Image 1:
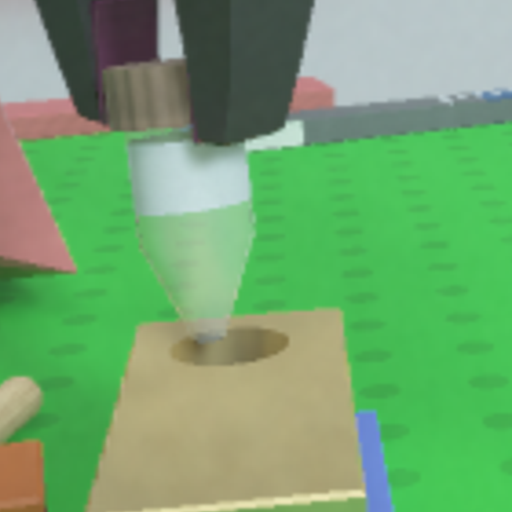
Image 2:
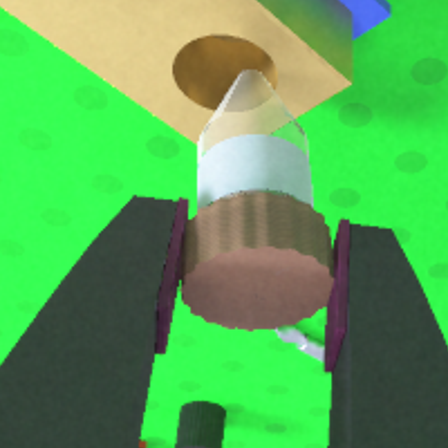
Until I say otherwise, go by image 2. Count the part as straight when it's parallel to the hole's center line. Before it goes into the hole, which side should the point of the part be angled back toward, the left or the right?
It should be angled back toward the right.

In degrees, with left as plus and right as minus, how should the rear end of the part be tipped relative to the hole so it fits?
+6°

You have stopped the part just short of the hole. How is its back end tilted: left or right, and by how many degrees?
Right, 6°

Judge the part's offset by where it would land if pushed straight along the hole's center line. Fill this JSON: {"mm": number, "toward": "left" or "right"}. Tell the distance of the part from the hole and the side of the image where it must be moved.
{"mm": 4.7, "toward": "left"}

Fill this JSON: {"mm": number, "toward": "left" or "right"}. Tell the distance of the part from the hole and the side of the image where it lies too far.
{"mm": 4.7, "toward": "right"}

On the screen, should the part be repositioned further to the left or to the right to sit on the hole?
It should be repositioned further to the left.
